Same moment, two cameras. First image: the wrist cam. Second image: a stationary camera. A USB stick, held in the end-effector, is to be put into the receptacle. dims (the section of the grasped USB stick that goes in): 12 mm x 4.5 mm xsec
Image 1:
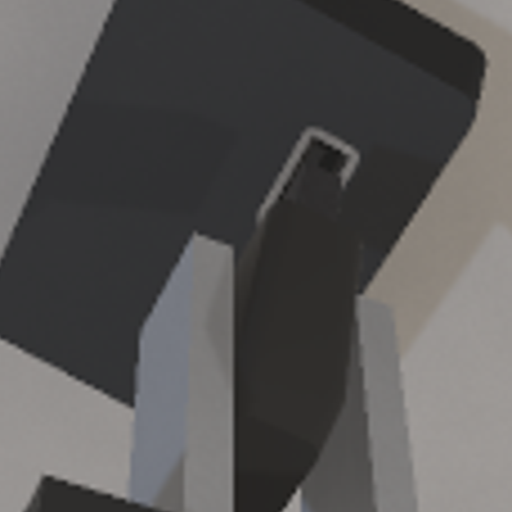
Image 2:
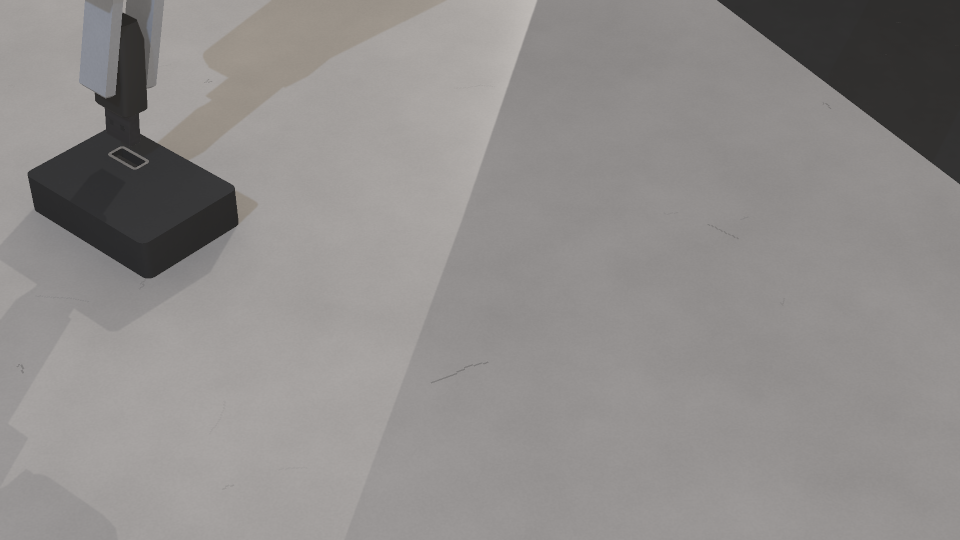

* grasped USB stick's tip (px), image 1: x=299, y=211
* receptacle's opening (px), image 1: x=307, y=188
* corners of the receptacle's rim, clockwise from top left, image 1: x=313, y=135, x=350, y=156, x=301, y=239, x=264, y=219
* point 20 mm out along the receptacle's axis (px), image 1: x=270, y=279
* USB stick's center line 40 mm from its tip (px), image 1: x=253, y=457
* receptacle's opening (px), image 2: x=128, y=157
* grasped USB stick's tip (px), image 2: x=123, y=138
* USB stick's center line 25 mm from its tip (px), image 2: x=119, y=69
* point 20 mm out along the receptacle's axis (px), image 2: x=120, y=106
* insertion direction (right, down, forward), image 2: [0.00, 0.78, 0.62]
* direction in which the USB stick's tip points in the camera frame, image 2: [-0.07, 0.83, 0.56]
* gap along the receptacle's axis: 7.2 mm
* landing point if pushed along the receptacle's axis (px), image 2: x=126, y=156
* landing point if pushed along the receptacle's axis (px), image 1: x=311, y=180
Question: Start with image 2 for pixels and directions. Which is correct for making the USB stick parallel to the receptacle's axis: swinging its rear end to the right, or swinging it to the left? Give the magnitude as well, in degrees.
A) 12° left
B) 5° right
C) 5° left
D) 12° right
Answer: C
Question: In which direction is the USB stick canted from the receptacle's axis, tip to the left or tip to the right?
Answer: left
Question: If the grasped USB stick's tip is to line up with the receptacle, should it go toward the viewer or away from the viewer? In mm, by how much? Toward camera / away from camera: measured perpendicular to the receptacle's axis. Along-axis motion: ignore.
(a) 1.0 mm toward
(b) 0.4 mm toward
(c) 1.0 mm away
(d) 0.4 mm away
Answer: a
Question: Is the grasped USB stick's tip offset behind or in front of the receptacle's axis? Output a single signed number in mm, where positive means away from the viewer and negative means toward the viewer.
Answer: +1.0
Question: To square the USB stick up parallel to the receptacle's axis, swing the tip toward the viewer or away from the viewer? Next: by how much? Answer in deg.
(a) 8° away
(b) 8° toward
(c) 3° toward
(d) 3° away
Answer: d
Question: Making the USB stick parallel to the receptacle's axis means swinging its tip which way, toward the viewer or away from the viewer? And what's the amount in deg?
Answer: away, 3°
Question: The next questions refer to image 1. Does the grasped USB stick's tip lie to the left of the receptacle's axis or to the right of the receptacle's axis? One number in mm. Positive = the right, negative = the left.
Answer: +0.2
